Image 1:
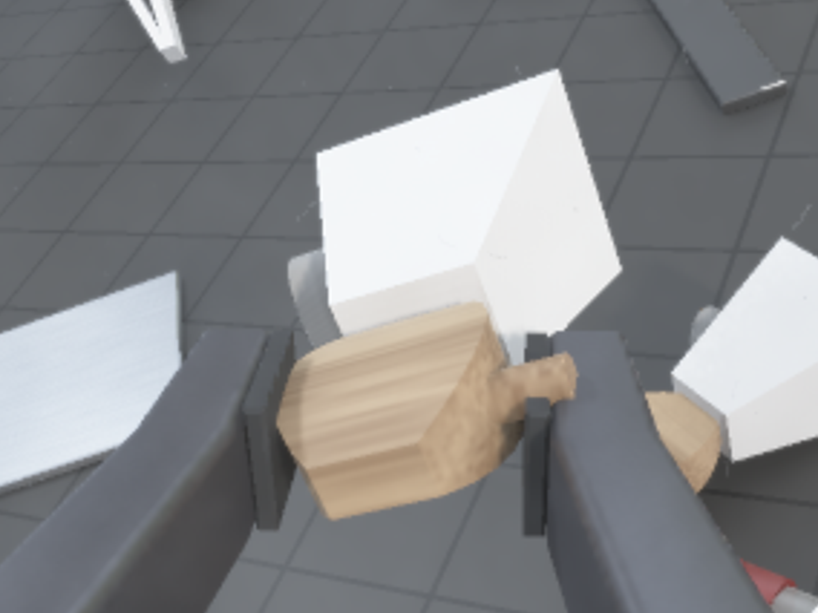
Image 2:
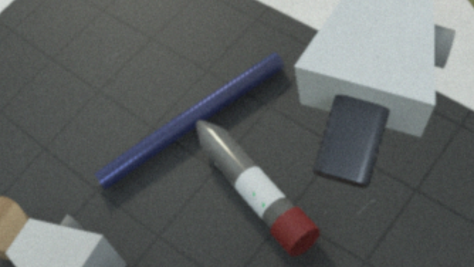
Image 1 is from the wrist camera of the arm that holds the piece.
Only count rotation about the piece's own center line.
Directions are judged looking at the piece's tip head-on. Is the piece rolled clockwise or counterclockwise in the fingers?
clockwise

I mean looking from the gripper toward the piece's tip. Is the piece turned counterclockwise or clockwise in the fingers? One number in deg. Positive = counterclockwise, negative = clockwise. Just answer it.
20

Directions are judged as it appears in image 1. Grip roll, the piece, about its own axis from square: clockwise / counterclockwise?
counterclockwise

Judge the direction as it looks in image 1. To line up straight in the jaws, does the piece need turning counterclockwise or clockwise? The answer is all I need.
clockwise
